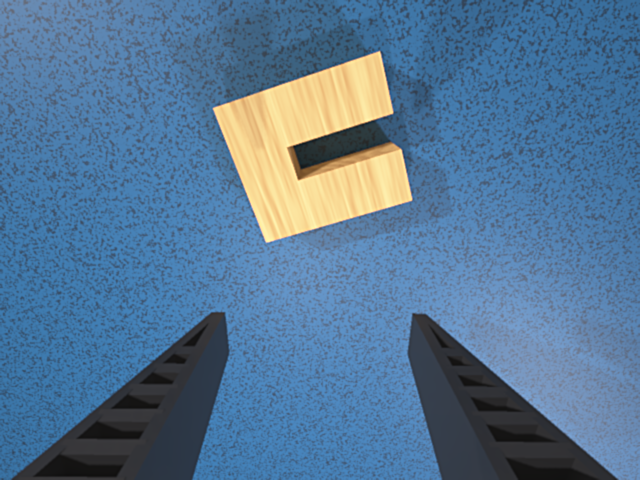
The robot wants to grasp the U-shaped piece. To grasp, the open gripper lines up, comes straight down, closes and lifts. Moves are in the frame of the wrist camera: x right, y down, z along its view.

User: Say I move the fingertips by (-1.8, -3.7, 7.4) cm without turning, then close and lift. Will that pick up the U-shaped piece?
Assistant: No.

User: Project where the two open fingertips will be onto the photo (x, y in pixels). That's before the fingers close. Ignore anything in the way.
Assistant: (229, 231) and (343, 232)

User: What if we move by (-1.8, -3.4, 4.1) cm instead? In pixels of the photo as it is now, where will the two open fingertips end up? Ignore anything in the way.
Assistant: (212, 237) and (349, 238)

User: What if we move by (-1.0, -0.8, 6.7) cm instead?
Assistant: (241, 285) and (360, 286)

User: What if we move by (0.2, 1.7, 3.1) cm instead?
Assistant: (250, 353) and (396, 354)

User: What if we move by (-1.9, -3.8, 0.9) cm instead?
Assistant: (183, 224) and (353, 226)
